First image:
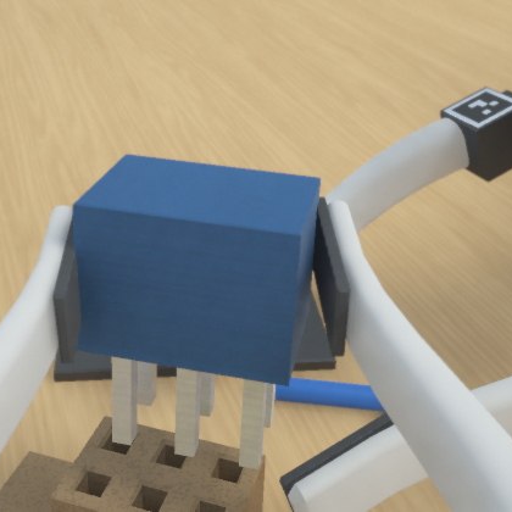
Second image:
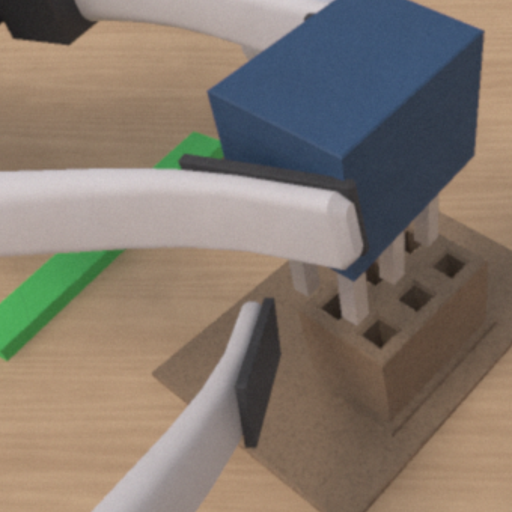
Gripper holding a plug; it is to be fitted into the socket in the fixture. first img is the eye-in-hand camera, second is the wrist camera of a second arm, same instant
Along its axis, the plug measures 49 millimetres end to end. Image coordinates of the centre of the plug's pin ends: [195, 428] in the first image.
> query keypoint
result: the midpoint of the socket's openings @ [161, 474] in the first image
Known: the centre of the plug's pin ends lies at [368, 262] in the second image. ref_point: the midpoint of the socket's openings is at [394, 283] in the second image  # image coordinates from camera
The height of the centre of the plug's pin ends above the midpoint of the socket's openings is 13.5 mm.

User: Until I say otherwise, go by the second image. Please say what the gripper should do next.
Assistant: Swing the plug's upper end 3° left and 3° farther from the camera, pivoting on its bottom. Roll it 5° clockwise, as seen from its upper end. Shift the plug 5 mm right and 5 mm farther from the camera. Then slide it straight in.
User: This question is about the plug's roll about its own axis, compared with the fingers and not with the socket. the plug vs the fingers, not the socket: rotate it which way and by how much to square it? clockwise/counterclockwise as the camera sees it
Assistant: counterclockwise, 15°
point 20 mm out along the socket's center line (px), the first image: [160, 394]
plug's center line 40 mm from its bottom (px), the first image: [202, 239]
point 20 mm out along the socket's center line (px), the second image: [387, 219]
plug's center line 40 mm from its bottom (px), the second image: [356, 106]
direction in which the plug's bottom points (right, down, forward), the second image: [-0.04, 0.62, 0.78]
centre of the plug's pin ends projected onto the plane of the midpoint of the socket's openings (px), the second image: [374, 303]
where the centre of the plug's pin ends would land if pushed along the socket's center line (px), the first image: [194, 482]
